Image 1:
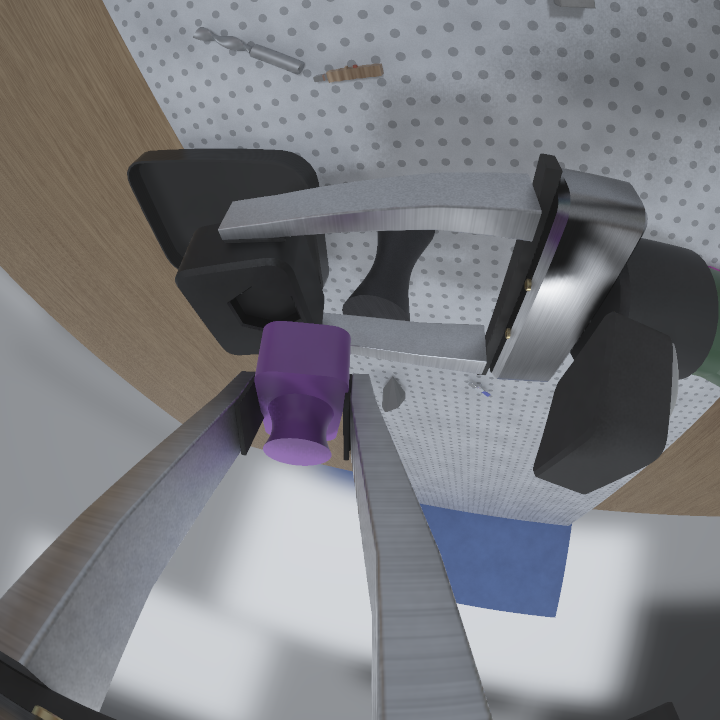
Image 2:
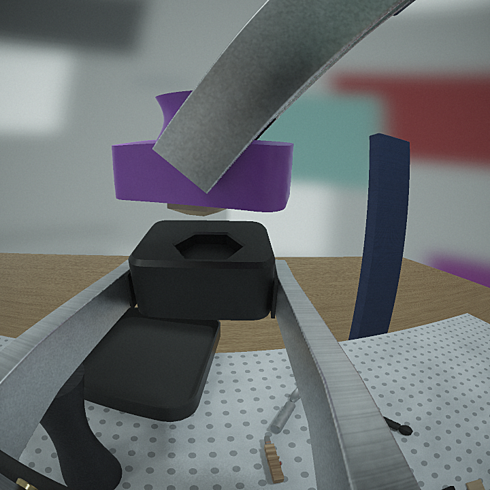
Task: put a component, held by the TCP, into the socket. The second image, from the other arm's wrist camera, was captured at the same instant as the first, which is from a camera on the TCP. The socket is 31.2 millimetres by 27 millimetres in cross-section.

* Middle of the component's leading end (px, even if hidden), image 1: (306, 354)
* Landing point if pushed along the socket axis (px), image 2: (203, 266)
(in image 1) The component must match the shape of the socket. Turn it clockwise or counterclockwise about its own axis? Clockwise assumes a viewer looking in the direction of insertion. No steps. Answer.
Counterclockwise
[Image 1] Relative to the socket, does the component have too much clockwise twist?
Yes.
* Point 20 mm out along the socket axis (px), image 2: (207, 200)
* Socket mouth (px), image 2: (208, 244)
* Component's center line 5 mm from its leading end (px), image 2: (201, 196)
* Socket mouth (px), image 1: (264, 312)
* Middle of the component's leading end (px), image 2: (201, 210)
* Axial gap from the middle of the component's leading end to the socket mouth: 22.1 mm
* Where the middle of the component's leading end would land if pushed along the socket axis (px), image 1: (312, 308)
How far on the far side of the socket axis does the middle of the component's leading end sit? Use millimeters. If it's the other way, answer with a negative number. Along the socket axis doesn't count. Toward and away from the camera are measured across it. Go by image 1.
-7.5
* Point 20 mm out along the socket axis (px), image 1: (257, 352)
